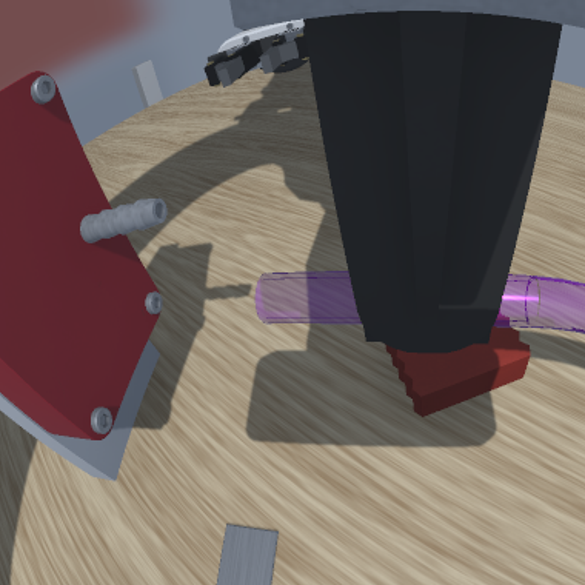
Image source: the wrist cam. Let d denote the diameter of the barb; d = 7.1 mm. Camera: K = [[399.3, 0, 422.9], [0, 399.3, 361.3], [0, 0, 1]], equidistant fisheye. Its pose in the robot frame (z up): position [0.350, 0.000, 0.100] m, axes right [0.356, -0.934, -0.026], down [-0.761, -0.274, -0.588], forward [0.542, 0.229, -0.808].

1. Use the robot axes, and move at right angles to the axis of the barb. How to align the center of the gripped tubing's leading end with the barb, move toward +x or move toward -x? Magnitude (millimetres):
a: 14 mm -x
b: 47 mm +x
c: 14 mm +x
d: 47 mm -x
c

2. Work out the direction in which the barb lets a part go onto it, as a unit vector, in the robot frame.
[-0.36, 0.93, 0.00]

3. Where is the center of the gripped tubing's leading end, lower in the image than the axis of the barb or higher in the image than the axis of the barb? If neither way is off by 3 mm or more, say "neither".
lower

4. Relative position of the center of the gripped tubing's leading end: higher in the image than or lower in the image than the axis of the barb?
lower

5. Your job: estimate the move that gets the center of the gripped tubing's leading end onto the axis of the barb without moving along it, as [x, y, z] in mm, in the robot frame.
[14.3, 5.5, 14.9]

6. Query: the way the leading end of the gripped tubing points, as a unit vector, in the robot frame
[-0.34, 0.94, 0.03]

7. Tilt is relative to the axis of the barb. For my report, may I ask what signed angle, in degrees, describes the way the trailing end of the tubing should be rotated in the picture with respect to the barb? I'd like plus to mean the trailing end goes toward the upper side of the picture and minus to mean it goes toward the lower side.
+2.3°

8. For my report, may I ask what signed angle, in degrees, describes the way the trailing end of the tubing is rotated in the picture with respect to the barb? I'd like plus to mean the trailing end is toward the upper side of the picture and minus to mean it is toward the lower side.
-2.3°
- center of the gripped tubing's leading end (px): [264, 298]
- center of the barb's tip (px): [159, 210]
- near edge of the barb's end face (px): [152, 210]
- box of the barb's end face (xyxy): [152, 198, 167, 222]
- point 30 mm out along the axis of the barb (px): [282, 188]
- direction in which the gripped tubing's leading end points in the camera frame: [-1.00, -0.02, 0.01]
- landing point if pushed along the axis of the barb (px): [158, 307]
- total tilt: 2.3°
